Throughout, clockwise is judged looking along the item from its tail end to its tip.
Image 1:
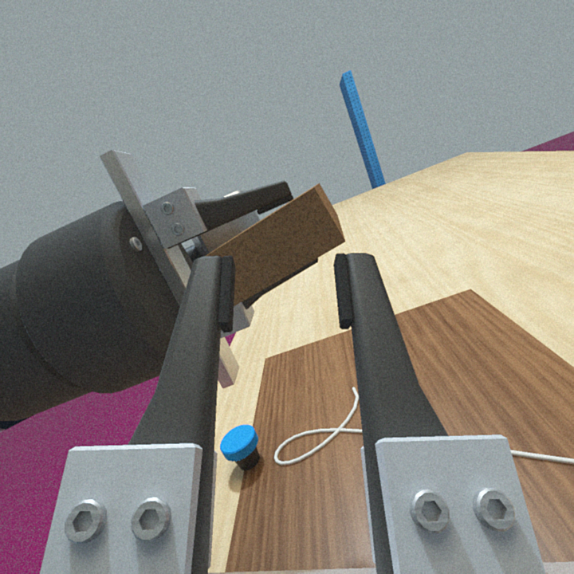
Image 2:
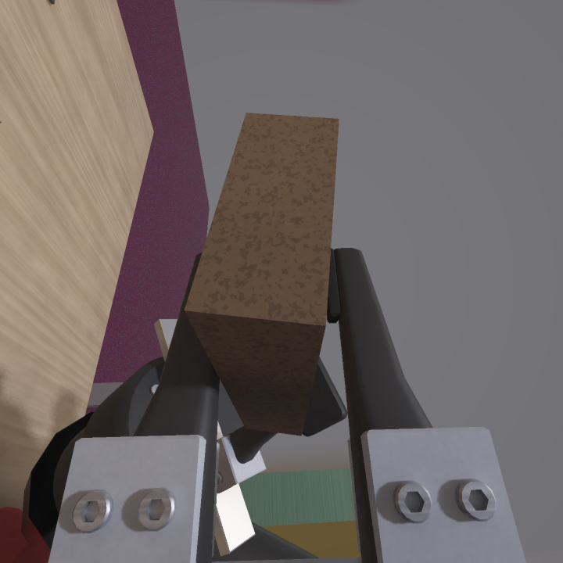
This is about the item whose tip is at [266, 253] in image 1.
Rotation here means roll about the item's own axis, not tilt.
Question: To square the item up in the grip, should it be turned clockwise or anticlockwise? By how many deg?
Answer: Anticlockwise, 8.6°
